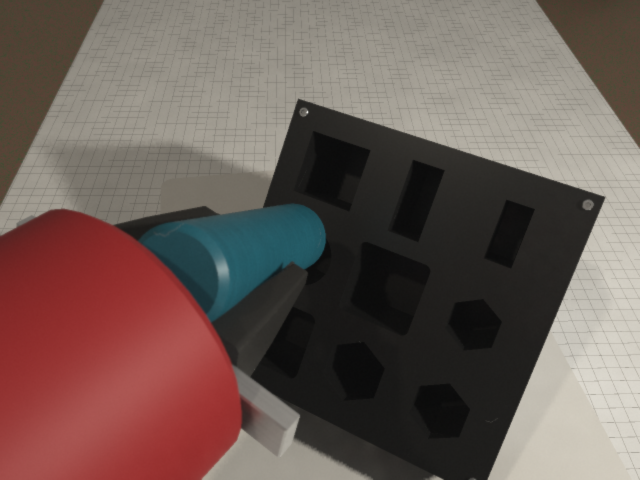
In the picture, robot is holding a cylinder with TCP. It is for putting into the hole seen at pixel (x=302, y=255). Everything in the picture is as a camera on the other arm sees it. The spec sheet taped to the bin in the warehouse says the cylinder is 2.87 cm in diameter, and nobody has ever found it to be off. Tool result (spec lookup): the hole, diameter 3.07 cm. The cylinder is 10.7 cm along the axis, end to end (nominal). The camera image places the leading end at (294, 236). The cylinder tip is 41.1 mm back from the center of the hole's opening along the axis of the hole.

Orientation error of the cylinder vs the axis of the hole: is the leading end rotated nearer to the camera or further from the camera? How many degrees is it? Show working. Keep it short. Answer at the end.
Leading end at (294, 236)
50 mm back along its center line: (253, 251)
If it were straight, that would be at (240, 241)
The difference has a component of 11.0 px nearer to the camera
At about 2.57 px/mm, that's 11.0 / 2.57 = 4.3 mm
Its back end leans asin(4.3 / 50) = 5° that way, so its leading end points further from the camera
Final answer: further, 5 deg
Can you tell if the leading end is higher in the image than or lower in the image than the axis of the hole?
higher
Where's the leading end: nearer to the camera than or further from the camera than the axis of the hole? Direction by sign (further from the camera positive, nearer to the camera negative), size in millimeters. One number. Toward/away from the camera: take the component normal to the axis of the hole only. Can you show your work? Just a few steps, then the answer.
Leading end at (294, 236), hole at (302, 255)
Gap along the axis ≈ 41.1 mm
Pushed straight in, it lands at (325, 233)
Its miss has a component of 25.7 px nearer to the camera
Scale that way ≈ 1.87 px/mm
Offset = 25.7 / 1.87 = 13.7 mm
Final answer: -13.7
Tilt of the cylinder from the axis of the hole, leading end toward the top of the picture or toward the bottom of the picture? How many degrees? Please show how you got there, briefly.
Leading end at (294, 236)
50 mm back along its center line: (253, 251)
If it were straight, that would be at (240, 241)
The difference has a component of 11.1 px toward the bottom of the picture
At about 2.86 px/mm, that's 11.1 / 2.86 = 3.9 mm
Its back end leans asin(3.9 / 50) = 4° that way, so its leading end points toward the top of the picture
Final answer: up, 4 deg
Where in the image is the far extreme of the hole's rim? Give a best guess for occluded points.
(275, 258)
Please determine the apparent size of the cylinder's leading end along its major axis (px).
57 px
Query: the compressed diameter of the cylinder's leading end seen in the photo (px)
54 px
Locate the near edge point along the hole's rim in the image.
(331, 251)
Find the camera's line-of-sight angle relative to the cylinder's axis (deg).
18 deg
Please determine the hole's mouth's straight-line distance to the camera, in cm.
29.4 cm
